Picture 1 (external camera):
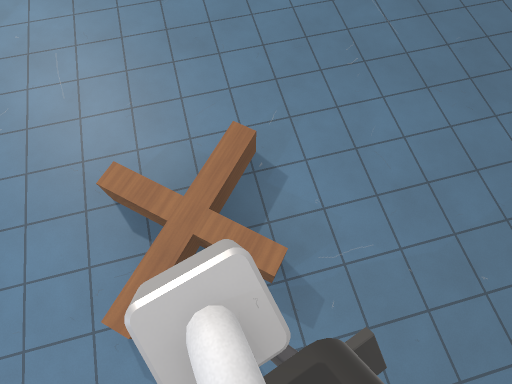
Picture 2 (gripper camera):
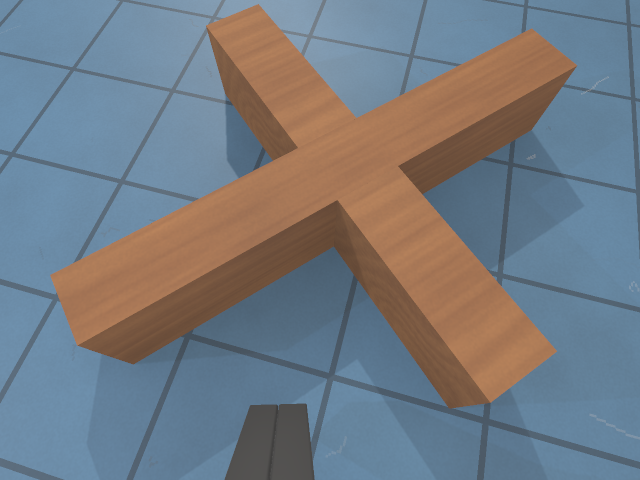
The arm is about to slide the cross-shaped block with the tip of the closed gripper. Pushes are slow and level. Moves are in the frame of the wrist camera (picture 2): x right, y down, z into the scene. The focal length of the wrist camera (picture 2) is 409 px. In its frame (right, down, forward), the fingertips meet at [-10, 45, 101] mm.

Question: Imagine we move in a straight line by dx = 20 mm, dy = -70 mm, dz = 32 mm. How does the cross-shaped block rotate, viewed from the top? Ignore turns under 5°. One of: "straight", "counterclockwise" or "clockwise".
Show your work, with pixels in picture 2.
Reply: The push goes from [279, 422] to [350, 164].
In picture 2, it goes mostly up.
The center of mass is at [344, 186].
The push's line passes through the center of mass.
Pushing up, through the center of mass, slides it with almost no turn.
Answer: straight
